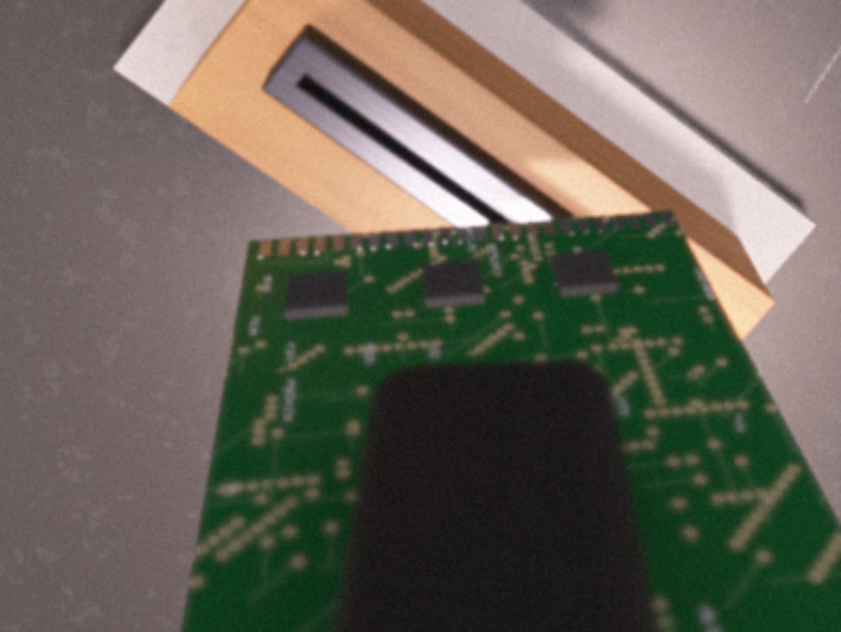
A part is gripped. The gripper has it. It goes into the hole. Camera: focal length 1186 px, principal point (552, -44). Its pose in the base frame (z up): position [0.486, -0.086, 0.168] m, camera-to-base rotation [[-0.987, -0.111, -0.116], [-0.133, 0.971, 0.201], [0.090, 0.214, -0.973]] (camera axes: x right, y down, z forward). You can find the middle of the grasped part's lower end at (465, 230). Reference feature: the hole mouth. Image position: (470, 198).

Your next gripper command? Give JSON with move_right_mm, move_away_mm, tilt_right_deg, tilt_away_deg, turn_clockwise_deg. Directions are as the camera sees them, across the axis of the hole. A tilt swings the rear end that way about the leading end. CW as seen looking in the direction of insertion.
{"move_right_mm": 0.8, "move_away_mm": -2.0, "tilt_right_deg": -4, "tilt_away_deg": -3, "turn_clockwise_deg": 39}
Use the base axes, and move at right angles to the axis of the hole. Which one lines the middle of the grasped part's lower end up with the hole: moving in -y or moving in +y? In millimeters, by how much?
2.1 mm -y
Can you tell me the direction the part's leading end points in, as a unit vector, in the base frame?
[0.08, -0.05, -1.00]
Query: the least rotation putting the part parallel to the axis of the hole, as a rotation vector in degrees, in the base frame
[3, 4, 0]
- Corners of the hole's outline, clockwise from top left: (307, 69), (635, 303), (623, 318), (294, 85)
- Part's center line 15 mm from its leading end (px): (478, 300)
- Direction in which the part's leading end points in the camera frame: [-0.16, -0.27, 0.95]
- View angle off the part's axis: 28.9°
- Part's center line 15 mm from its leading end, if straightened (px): (468, 293)
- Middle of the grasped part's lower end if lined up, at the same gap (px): (471, 214)
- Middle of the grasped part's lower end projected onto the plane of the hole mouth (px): (465, 214)
